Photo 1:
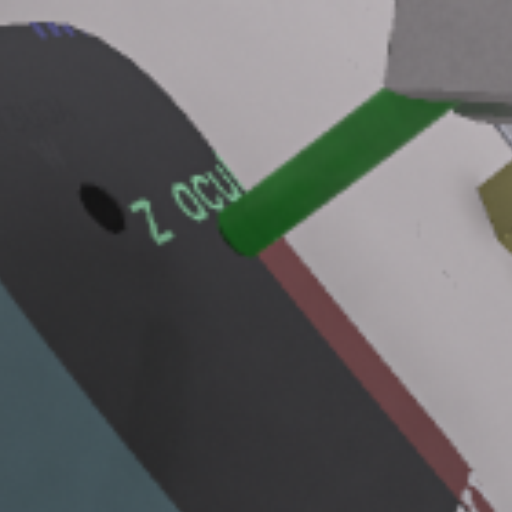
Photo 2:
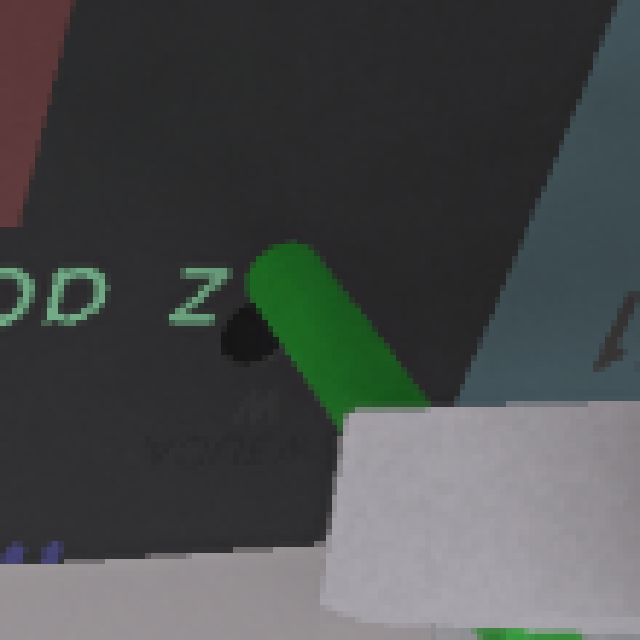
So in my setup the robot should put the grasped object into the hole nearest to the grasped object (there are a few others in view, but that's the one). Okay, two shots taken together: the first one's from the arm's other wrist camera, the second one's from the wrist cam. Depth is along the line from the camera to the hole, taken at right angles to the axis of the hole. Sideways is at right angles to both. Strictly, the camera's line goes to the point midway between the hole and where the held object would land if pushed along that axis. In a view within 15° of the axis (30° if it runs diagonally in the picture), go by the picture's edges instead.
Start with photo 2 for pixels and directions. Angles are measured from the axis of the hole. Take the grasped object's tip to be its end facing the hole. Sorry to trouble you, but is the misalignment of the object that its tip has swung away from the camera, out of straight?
Yes
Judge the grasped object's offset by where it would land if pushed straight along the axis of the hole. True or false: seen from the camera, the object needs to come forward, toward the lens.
False
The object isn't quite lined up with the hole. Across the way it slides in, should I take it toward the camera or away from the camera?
away
